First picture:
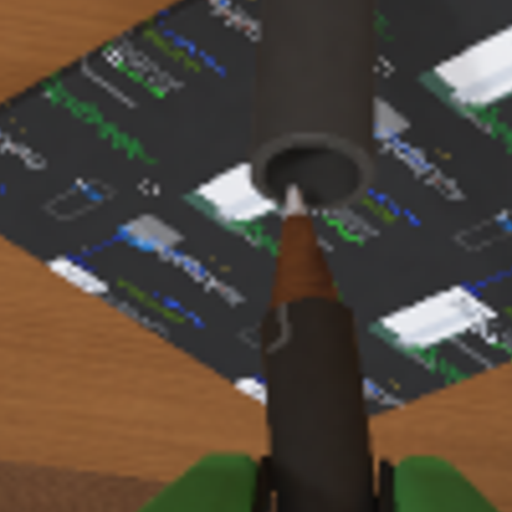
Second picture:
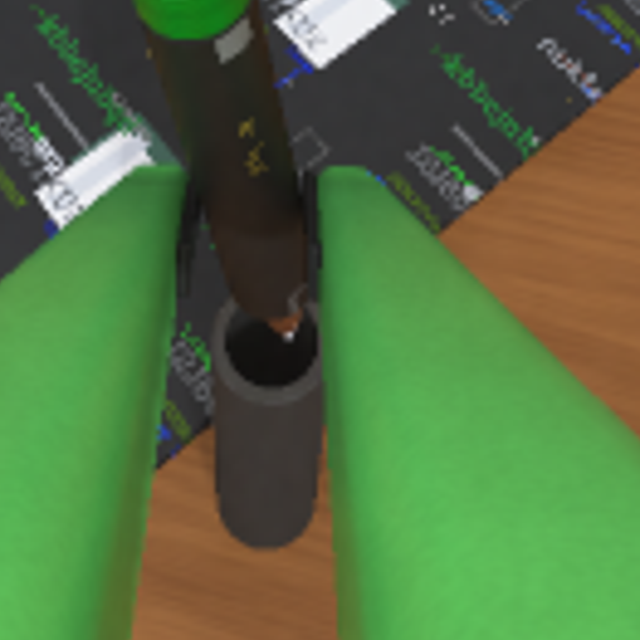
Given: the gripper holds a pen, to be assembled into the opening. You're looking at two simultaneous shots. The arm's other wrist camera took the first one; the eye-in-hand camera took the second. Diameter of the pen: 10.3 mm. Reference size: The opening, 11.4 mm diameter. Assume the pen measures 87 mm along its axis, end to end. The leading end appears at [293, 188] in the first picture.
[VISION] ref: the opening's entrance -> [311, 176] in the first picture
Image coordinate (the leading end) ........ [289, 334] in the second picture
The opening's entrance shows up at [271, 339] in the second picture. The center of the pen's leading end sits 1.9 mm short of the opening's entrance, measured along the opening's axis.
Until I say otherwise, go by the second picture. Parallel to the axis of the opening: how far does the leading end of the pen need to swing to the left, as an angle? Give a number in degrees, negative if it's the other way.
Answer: 7

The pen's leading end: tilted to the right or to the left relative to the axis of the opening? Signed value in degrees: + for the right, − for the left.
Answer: 7

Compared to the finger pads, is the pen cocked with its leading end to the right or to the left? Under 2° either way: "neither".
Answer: right
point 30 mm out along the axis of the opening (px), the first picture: [302, 410]
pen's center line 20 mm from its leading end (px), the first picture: [309, 340]
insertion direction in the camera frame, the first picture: [0.01, -0.68, 0.73]
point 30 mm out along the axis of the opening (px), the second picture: [275, 234]
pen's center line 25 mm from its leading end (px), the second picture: [265, 248]
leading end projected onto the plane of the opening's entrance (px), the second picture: [288, 340]
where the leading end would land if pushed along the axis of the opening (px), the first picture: [293, 175]
